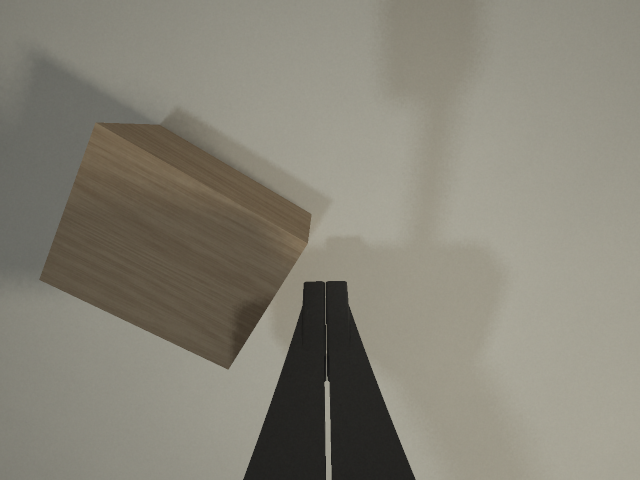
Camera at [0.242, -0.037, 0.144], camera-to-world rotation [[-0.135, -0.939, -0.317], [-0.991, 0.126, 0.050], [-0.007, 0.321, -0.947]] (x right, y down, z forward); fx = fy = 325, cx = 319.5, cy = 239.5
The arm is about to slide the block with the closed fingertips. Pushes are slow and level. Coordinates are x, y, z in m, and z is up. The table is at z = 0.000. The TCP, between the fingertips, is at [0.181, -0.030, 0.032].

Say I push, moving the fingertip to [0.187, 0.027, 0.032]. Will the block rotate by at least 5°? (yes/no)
yes
